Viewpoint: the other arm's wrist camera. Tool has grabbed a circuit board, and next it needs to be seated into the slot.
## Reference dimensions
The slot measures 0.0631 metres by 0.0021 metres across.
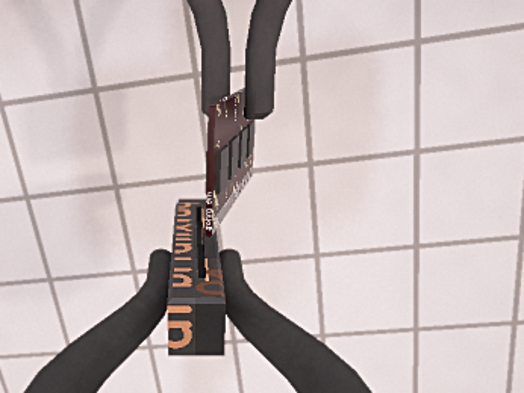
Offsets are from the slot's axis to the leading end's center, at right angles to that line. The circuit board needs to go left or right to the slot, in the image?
Left

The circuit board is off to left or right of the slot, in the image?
Right

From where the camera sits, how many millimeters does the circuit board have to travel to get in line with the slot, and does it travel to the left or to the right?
10 mm, to the left

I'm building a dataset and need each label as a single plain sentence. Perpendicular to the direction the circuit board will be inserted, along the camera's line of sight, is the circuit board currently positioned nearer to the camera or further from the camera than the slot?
It is positioned nearer to the camera.

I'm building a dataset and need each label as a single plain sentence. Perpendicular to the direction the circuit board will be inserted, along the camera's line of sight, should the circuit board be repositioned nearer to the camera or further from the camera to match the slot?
It should be repositioned further from the camera.
